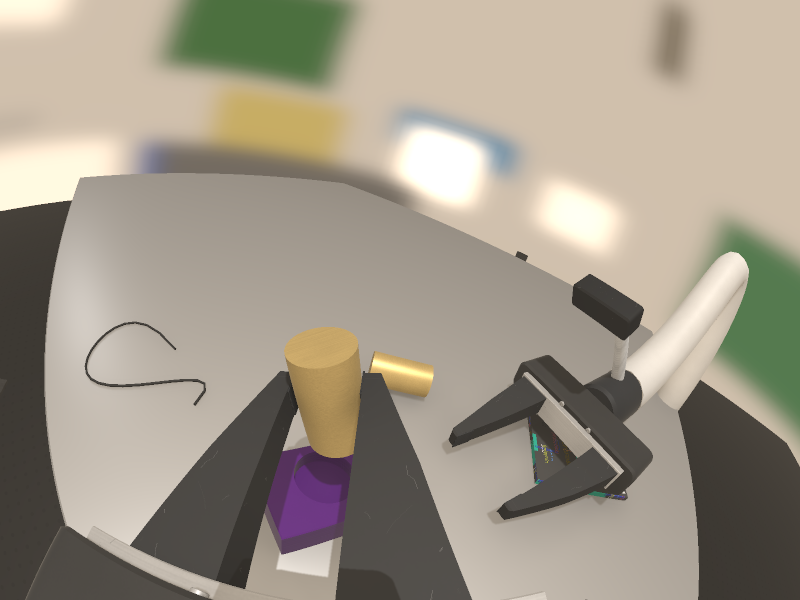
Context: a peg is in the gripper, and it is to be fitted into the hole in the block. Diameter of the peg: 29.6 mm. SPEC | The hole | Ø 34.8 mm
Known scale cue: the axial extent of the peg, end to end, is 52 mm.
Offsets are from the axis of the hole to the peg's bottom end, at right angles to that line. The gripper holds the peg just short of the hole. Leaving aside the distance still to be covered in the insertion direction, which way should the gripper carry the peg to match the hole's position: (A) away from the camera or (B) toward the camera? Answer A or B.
B
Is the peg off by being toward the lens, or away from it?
Away from the lens, 5.2 mm.
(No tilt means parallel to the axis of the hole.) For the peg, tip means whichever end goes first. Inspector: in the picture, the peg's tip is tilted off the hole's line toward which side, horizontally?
Right
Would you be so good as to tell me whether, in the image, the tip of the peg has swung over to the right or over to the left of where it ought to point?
It has swung 17.2° over to the right.
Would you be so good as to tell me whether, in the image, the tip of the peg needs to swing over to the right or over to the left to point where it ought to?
It needs to swing 17.2° over to the left.
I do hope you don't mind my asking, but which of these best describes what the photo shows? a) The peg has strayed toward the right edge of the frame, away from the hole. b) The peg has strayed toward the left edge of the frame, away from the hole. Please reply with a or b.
a
